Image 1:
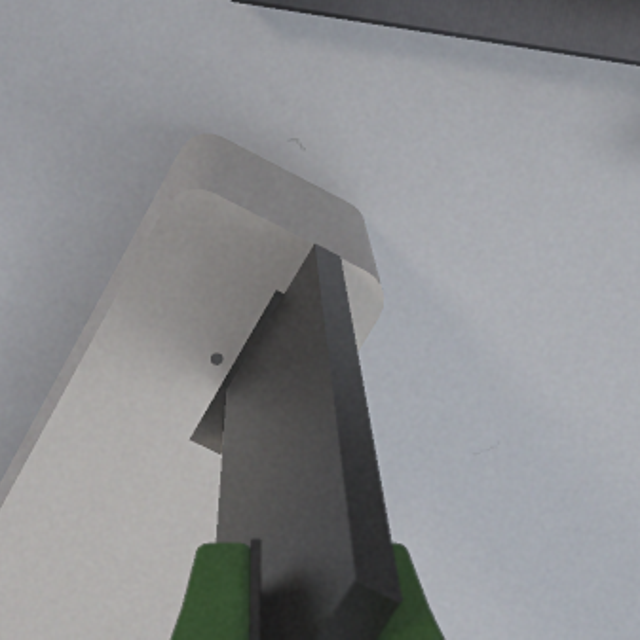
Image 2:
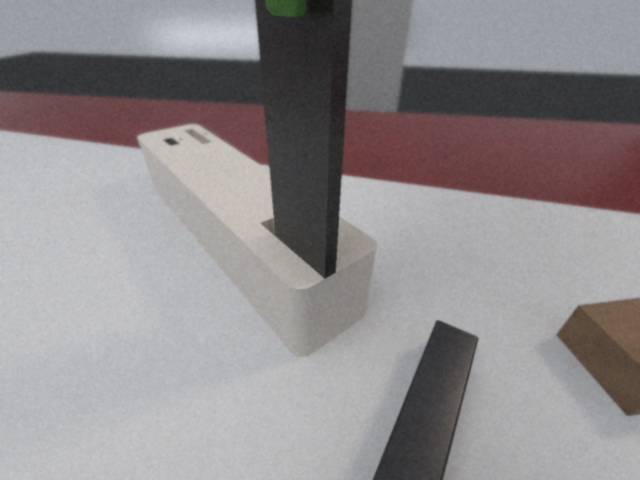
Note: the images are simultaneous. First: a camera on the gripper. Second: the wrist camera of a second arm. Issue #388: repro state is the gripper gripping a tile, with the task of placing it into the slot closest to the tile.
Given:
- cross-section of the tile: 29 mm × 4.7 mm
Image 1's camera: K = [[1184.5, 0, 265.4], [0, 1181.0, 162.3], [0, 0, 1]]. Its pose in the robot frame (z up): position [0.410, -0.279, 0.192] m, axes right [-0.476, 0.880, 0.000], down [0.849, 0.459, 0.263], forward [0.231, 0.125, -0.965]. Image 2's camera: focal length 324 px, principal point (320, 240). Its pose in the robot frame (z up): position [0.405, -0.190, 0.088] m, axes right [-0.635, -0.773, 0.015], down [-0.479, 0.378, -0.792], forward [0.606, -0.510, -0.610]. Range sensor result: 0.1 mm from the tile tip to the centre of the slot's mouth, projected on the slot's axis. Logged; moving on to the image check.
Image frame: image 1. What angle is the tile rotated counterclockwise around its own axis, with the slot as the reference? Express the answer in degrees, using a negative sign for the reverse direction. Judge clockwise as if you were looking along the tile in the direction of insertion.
-1
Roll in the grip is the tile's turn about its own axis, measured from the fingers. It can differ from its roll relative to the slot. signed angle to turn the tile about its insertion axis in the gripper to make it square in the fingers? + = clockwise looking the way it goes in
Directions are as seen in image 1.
-29°
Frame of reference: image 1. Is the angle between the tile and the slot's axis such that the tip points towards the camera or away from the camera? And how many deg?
0 degrees
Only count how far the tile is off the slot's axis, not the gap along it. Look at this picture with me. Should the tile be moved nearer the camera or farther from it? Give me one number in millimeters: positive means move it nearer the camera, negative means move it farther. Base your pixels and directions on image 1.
-9 mm
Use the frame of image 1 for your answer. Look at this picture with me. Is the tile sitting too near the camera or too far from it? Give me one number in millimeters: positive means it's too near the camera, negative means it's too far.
+9 mm
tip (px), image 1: (282, 323)
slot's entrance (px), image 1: (248, 373)
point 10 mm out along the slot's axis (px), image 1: (247, 402)
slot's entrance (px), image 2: (287, 238)
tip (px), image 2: (303, 253)
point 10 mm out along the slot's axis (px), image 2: (286, 215)
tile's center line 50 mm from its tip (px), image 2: (300, 102)
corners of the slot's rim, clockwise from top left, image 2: (259, 223), (272, 217), (320, 256), (306, 263)
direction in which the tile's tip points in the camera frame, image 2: [-0.01, 0.79, 0.61]
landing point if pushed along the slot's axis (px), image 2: (303, 253)
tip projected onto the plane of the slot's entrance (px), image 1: (282, 323)
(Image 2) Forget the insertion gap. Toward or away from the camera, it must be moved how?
Away from the camera
